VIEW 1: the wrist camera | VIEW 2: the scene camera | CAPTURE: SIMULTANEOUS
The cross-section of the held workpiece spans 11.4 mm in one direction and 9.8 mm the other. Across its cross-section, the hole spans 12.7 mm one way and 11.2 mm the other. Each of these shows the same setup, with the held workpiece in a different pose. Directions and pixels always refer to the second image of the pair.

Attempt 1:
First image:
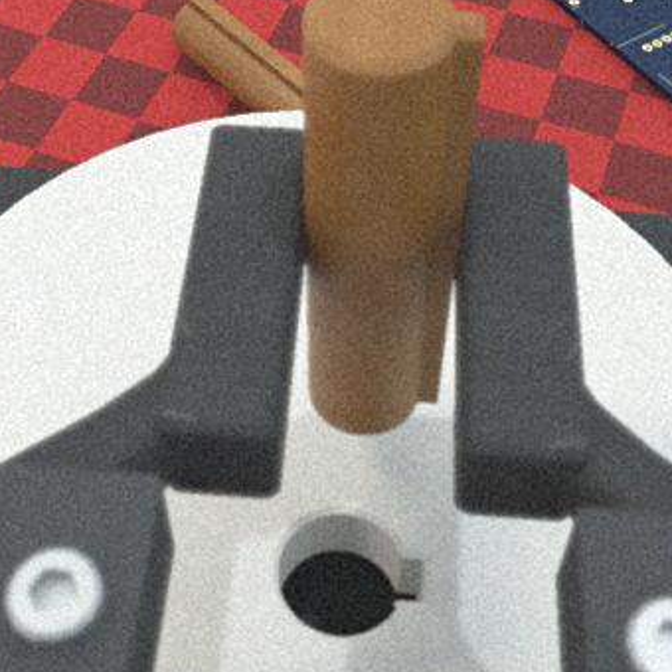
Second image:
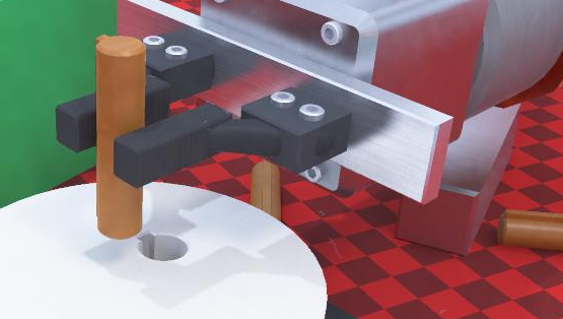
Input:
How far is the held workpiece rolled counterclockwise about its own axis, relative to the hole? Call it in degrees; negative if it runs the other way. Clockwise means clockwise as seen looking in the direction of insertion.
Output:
0
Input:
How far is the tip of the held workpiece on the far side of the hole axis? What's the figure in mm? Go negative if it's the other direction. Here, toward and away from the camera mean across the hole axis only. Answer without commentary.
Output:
-7.6
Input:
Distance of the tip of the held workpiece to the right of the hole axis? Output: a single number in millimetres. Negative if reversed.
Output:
-9.9
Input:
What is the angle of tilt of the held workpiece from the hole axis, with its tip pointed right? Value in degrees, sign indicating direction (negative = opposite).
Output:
-1
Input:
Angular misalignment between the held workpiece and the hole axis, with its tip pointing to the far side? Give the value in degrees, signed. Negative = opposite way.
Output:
+1
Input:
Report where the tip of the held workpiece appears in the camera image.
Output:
[119, 228]
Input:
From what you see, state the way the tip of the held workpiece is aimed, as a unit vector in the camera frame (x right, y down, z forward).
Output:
[-0.03, 0.87, 0.50]

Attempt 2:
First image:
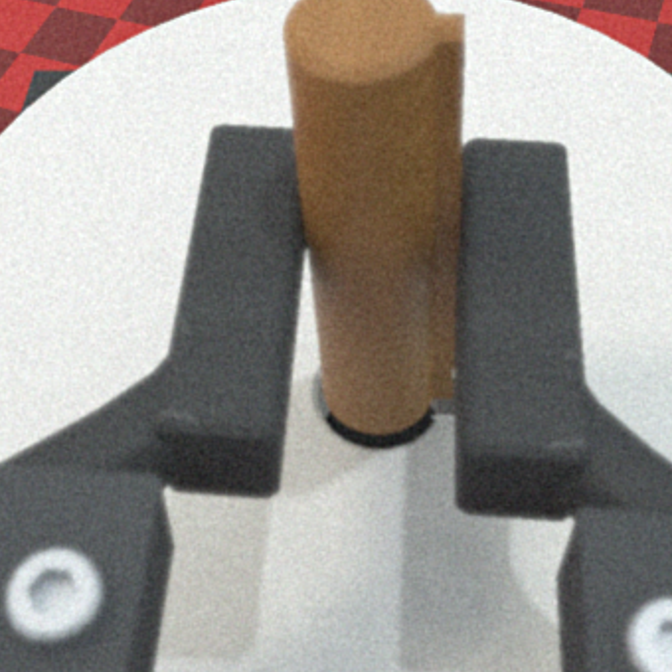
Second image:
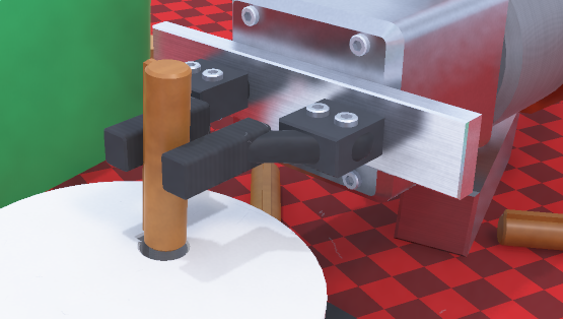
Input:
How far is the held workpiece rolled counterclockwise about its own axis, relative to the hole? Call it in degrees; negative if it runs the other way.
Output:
0
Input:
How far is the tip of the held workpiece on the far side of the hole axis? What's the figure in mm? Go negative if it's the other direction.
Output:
+0.3
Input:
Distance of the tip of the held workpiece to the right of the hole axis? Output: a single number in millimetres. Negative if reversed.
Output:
+0.3
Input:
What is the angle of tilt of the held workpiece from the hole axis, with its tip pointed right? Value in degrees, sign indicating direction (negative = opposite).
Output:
0
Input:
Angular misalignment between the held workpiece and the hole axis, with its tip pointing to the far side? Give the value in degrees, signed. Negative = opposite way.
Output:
0
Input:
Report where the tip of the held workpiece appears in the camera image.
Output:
[165, 241]
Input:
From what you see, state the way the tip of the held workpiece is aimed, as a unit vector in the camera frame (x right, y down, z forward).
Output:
[-0.02, 0.88, 0.48]

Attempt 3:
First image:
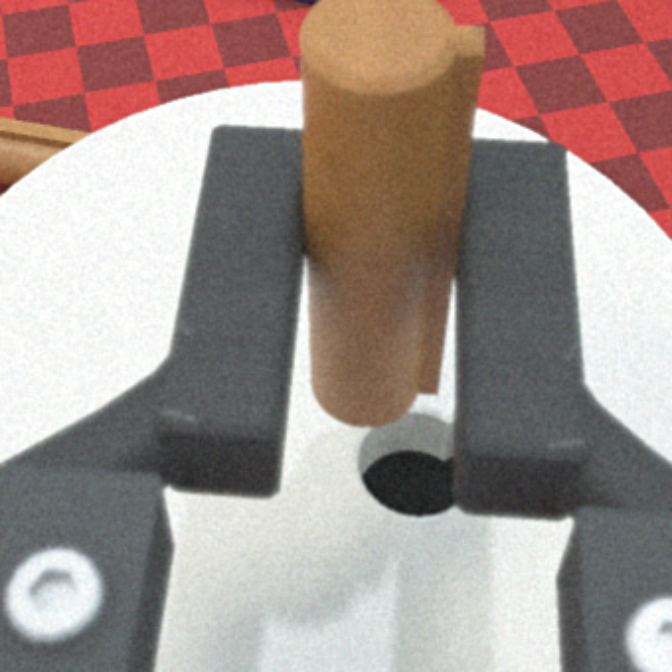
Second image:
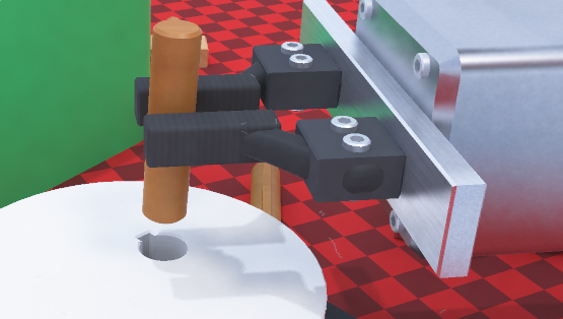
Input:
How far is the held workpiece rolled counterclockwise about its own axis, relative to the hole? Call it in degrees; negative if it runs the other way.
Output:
-35
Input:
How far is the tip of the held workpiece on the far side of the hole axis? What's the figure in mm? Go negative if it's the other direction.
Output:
-5.3
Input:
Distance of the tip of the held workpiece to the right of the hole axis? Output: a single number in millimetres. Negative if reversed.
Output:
0.0
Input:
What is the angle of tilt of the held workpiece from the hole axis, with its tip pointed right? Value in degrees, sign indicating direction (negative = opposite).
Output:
-3
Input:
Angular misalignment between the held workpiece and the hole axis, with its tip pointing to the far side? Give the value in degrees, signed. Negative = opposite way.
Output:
0
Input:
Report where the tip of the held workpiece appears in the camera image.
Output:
[164, 213]
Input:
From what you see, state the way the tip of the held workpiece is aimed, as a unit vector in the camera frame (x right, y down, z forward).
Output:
[-0.07, 0.87, 0.48]

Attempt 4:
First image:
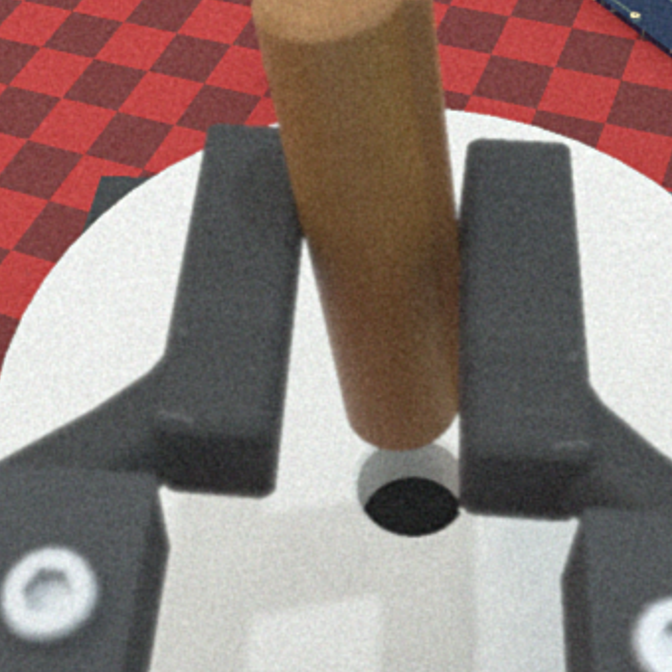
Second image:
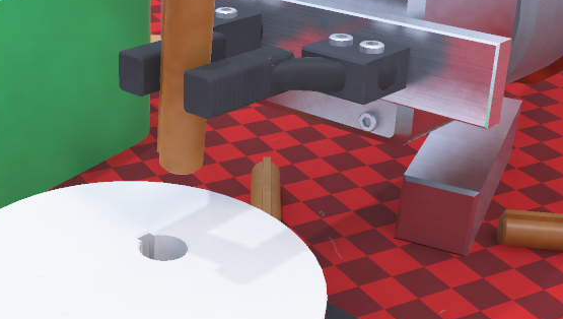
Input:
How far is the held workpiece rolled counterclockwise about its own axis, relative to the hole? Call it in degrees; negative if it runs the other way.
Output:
+2
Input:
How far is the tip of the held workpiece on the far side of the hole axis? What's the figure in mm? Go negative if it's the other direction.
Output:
+3.0
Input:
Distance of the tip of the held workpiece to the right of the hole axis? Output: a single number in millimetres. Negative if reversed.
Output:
+3.5
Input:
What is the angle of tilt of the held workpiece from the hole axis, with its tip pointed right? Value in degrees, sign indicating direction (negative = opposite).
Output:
-1
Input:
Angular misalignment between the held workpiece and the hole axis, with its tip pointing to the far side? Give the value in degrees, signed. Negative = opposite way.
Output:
+6
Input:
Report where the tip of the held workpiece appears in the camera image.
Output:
[180, 164]
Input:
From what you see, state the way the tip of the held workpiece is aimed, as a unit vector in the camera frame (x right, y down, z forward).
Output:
[-0.04, 0.82, 0.57]

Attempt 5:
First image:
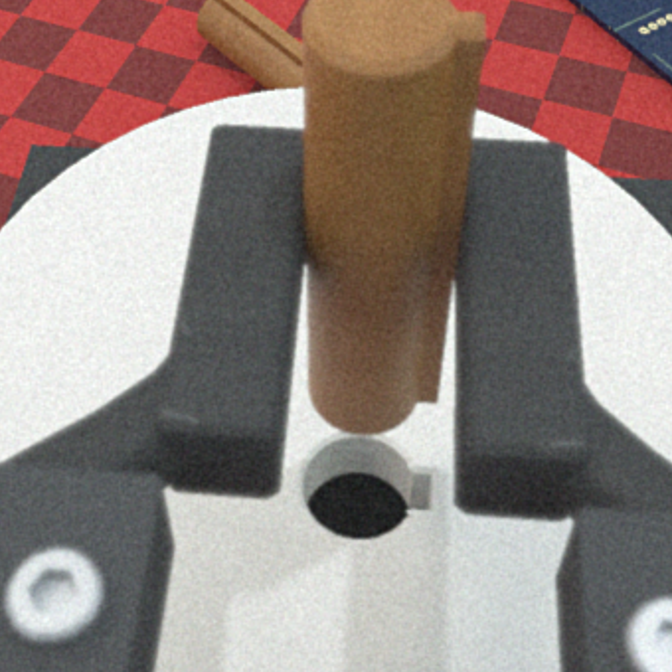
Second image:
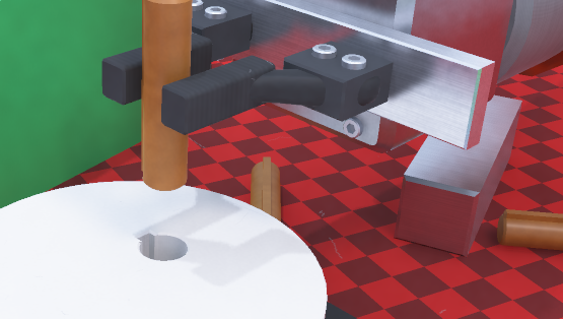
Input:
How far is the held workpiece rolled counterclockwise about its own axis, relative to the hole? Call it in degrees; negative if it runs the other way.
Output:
0
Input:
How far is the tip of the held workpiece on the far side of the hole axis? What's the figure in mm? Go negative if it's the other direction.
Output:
0.0
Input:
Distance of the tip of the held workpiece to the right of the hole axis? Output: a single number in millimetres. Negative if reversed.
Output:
0.0
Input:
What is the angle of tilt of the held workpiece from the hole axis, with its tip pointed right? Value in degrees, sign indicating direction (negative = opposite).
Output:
0
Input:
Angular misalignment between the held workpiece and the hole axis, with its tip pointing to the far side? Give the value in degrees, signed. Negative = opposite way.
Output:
0
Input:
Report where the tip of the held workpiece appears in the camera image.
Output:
[164, 181]
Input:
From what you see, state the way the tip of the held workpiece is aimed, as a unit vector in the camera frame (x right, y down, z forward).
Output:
[-0.02, 0.88, 0.48]

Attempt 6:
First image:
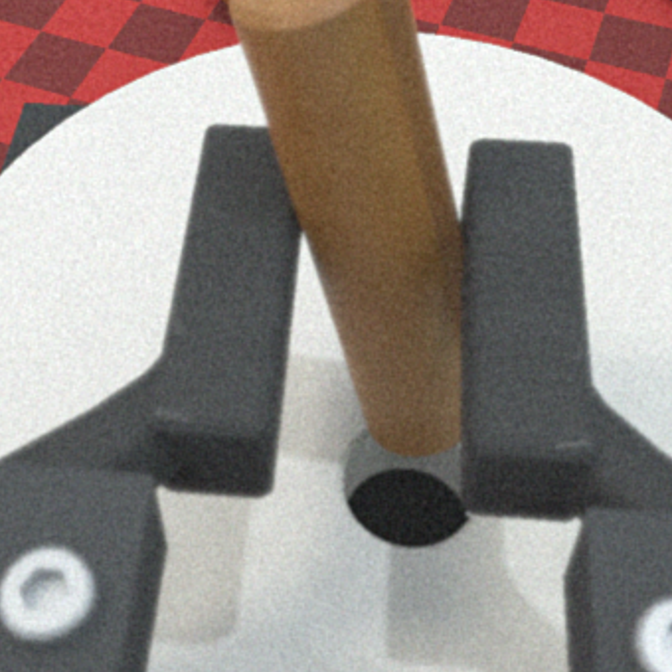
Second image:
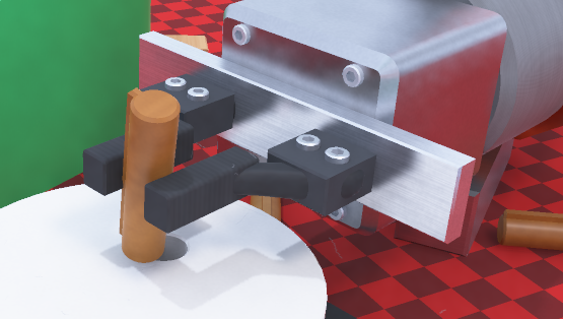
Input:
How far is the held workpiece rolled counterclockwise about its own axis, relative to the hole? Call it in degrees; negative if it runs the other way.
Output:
+5
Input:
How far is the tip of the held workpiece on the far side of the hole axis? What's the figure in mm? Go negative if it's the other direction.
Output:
-3.0
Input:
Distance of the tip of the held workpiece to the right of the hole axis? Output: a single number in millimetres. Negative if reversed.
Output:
-4.8
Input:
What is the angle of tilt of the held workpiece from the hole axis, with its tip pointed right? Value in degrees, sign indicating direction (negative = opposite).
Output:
-3
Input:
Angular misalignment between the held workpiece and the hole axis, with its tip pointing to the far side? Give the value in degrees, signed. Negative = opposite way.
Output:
+16
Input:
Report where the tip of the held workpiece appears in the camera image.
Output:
[142, 248]
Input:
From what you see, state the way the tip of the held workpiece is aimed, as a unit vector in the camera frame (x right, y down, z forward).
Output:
[-0.08, 0.70, 0.71]
